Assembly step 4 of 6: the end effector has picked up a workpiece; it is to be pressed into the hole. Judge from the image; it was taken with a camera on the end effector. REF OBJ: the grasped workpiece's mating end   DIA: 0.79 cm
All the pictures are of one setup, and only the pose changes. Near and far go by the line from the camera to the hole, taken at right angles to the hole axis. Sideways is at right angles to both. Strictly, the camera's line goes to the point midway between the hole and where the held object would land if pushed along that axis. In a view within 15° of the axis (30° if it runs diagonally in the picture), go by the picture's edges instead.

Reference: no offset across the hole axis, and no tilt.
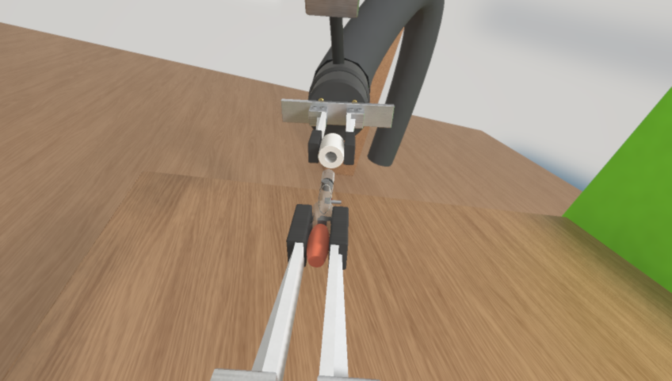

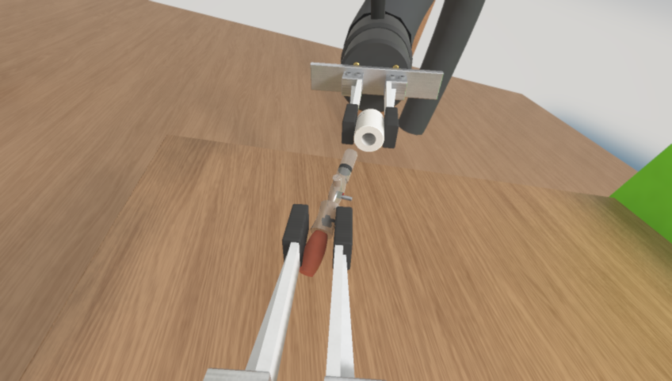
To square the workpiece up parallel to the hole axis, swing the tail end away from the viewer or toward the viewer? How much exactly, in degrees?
17° toward
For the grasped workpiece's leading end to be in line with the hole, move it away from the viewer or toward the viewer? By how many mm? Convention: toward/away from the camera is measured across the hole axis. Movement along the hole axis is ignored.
4.7 mm toward
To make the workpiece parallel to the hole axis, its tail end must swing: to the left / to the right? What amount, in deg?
9° right
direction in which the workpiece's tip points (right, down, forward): [0.30, -0.80, 0.52]
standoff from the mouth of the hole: 10.5 mm

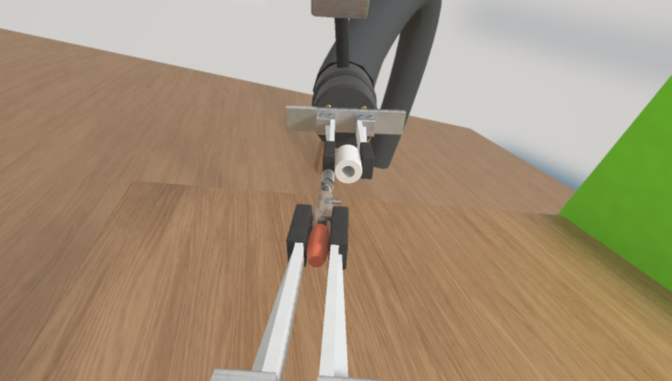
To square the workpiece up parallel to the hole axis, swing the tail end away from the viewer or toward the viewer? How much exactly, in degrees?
0°
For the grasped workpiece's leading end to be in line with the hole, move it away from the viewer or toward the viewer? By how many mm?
0.8 mm away
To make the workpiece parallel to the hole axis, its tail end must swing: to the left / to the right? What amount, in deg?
2° right
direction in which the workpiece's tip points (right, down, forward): [0.05, -0.54, 0.84]
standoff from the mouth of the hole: 4.6 mm

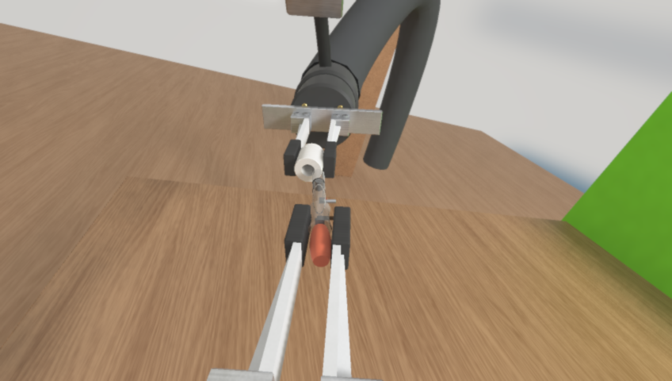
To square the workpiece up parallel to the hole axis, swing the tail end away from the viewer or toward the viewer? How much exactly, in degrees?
2° away
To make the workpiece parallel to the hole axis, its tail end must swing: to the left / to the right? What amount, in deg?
7° left
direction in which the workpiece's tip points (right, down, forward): [-0.07, -0.54, 0.84]
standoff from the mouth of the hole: 4.1 mm

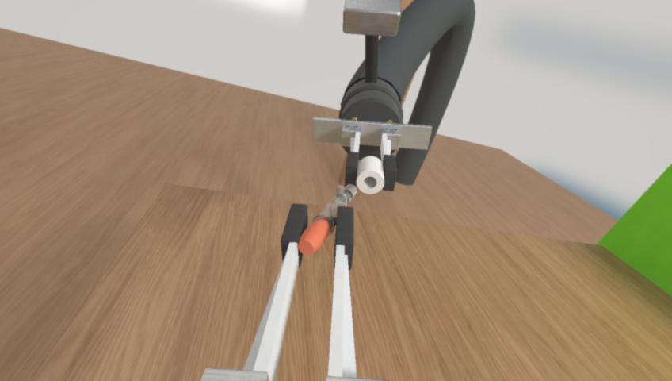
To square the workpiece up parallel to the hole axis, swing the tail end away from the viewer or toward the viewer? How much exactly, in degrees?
10° away
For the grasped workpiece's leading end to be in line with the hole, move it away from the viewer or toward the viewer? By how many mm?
2.8 mm toward
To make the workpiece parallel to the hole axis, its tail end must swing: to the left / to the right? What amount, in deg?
12° right
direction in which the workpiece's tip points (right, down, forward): [0.30, -0.33, 0.90]
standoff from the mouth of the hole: 6.2 mm

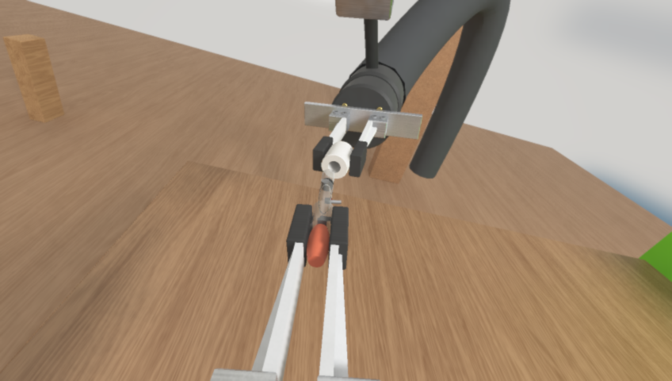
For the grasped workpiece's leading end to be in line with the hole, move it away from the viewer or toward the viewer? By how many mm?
1.0 mm toward
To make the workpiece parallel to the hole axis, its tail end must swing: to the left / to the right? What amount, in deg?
11° left
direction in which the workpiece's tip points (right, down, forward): [0.05, -0.54, 0.84]
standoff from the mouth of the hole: 9.8 mm
